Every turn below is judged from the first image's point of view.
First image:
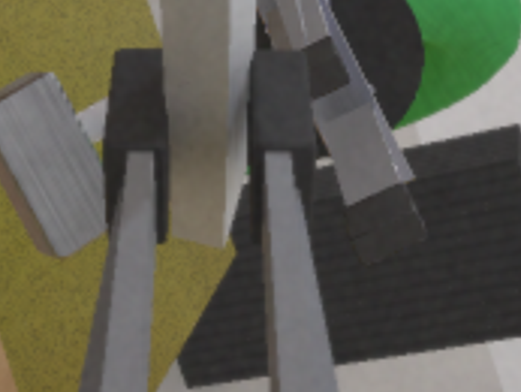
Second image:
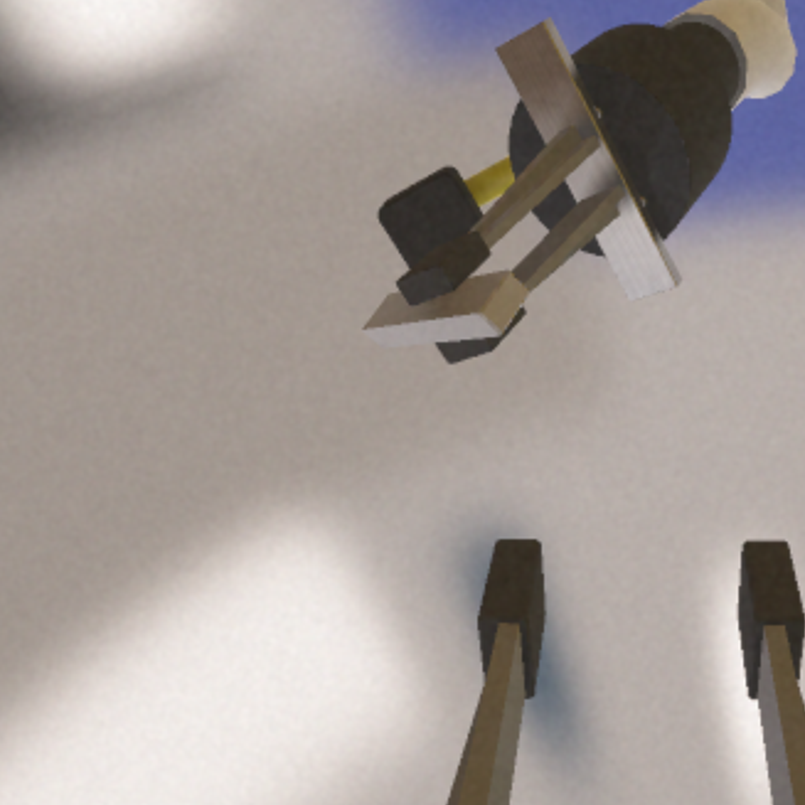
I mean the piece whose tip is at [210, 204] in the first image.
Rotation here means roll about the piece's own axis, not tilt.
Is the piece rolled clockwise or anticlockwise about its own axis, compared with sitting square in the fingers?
Clockwise
